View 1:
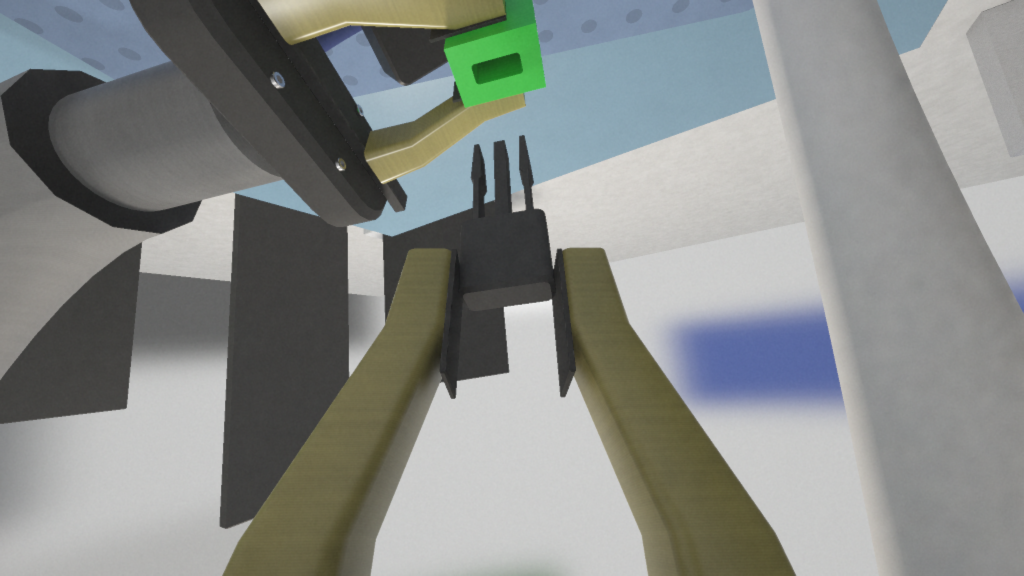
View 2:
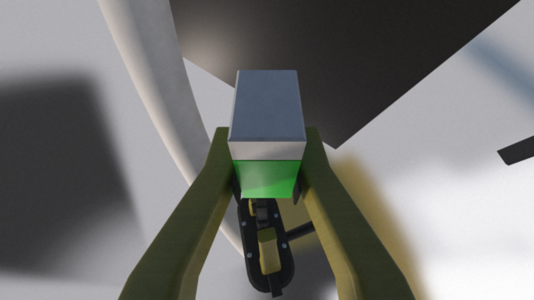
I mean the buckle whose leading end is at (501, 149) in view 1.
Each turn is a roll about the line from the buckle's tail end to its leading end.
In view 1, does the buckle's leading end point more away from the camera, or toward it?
Away

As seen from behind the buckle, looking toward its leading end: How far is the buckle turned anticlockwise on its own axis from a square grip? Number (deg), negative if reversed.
11

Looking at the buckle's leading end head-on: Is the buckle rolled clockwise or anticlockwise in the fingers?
Clockwise

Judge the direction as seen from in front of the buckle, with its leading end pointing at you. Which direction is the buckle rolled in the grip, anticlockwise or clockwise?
Clockwise
